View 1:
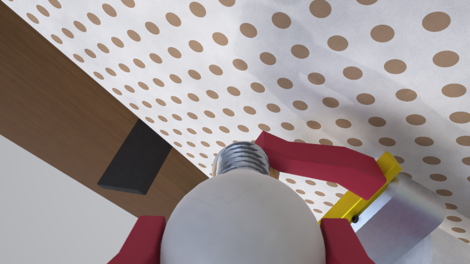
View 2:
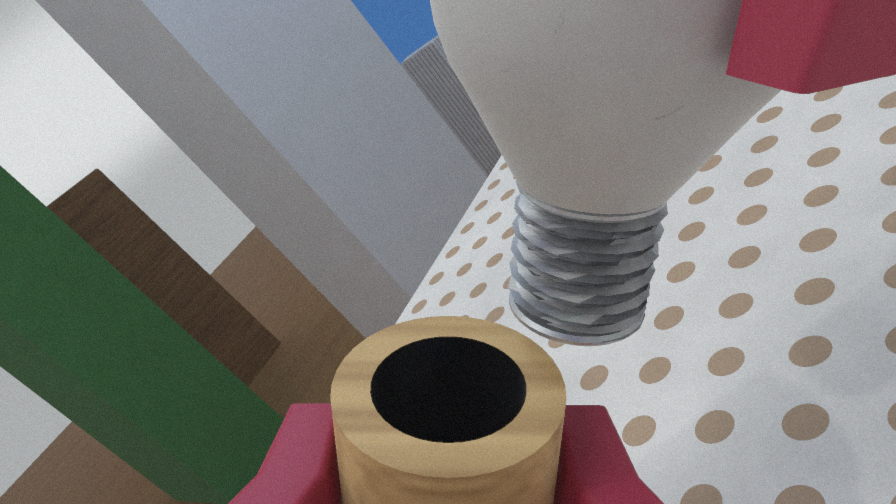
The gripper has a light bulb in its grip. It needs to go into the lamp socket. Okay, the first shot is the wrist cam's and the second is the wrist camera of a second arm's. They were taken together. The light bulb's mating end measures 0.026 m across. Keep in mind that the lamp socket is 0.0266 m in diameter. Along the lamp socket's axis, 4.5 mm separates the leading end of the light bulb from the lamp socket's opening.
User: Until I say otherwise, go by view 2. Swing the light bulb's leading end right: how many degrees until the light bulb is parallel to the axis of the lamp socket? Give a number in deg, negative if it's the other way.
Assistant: +1
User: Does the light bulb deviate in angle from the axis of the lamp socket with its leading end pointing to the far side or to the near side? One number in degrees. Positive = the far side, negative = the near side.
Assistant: -1
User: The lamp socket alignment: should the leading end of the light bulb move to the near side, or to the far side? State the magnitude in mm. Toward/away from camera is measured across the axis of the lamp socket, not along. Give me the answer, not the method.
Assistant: near side, 19.3 mm
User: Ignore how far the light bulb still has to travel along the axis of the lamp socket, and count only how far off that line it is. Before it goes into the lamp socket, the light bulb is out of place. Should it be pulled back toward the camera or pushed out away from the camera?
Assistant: Pulled back
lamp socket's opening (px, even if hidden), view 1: (245, 201)
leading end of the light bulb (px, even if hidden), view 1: (243, 162)
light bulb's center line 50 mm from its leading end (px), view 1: (242, 233)
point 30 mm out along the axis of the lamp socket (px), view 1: (246, 241)
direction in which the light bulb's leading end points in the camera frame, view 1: [0.03, -0.45, 0.89]
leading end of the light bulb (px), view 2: (574, 307)
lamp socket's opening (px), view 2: (448, 384)
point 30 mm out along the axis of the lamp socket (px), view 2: (449, 228)
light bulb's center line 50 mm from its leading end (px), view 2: (613, 32)
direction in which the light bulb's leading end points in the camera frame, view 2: [-0.02, 0.87, 0.49]
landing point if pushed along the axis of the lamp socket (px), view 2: (572, 327)
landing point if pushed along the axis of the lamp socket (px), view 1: (243, 157)
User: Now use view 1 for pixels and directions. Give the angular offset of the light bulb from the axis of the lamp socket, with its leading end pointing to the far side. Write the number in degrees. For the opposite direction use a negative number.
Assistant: +1
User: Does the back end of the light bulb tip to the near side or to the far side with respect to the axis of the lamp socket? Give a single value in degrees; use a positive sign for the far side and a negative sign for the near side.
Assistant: -1
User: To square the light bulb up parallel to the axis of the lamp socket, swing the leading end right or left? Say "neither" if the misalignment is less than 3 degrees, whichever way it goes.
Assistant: neither
